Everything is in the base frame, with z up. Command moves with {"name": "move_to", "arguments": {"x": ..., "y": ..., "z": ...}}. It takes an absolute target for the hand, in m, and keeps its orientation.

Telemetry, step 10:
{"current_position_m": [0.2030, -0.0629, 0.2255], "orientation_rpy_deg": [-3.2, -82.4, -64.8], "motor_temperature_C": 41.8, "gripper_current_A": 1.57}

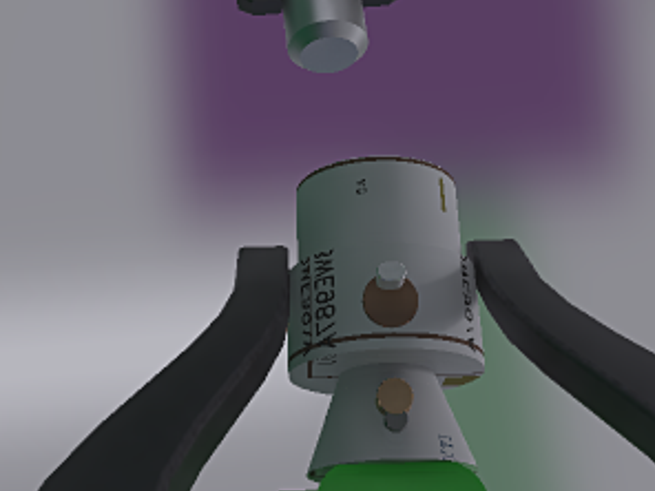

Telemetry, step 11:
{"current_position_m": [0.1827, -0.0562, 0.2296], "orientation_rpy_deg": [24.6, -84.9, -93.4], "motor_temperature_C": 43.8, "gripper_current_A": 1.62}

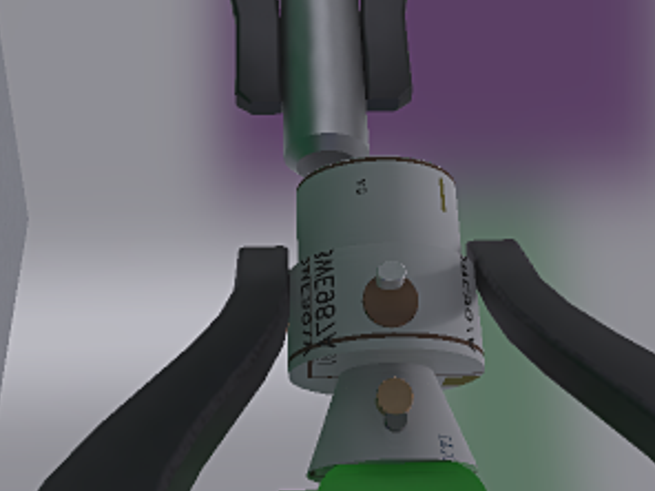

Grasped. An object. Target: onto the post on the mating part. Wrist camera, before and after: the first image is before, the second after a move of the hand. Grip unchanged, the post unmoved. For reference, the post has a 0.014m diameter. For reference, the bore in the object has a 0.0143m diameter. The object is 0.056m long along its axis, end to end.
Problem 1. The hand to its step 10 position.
{"name": "move_to", "arguments": {"x": 0.2030, "y": -0.0629, "z": 0.2255}}
